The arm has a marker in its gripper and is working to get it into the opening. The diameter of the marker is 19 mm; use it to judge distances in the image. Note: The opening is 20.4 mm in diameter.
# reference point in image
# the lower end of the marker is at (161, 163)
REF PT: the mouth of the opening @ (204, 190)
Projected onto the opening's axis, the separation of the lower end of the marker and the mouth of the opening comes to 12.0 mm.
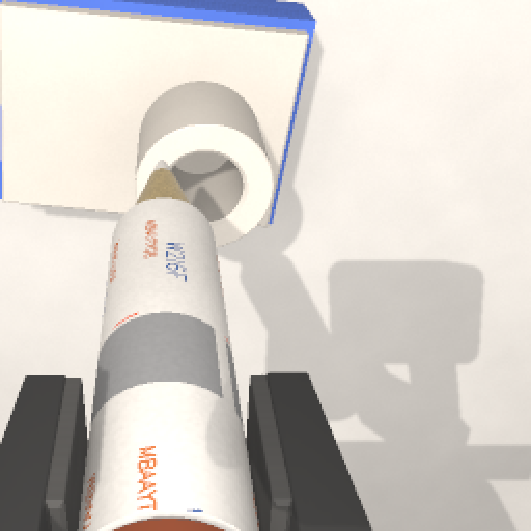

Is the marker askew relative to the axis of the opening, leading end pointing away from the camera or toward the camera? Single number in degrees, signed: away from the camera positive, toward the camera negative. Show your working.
Leading end at (161, 163)
50 mm back along its center line: (163, 275)
If it were straight, that would be at (160, 284)
The difference has a component of 8.9 px toward the camera
At about 4.85 px/mm, that's 8.9 / 4.85 = 1.8 mm
Its tail end leans asin(1.8 / 50) = 2° that way, so its leading end points away from the camera
Answer: 2
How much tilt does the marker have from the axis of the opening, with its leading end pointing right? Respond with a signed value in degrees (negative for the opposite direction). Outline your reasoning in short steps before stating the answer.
Leading end at (161, 163)
50 mm back along its center line: (163, 275)
If it were straight, that would be at (160, 284)
The difference has a component of 4.4 px right
At about 5.84 px/mm, that's 4.4 / 5.84 = 0.8 mm
Its tail end leans asin(0.8 / 50) = 1° that way, so its leading end points left
Answer: -1
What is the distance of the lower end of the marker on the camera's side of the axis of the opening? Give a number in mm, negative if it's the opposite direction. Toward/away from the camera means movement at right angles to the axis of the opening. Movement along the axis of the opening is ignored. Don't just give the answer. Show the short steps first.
Leading end at (161, 163), opening at (204, 190)
Gap along the axis ≈ 12.0 mm
Pushed straight in, it lands at (162, 143)
Its miss has a component of 49.4 px toward the camera
Scale that way ≈ 3.62 px/mm
Offset = 49.4 / 3.62 = 13.6 mm
Answer: 13.6
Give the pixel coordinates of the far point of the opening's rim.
(205, 224)
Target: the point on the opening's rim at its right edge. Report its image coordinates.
(243, 188)
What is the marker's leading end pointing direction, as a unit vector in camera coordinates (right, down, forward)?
[0.02, -0.50, 0.87]
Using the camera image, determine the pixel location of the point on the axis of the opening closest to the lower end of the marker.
(206, 212)
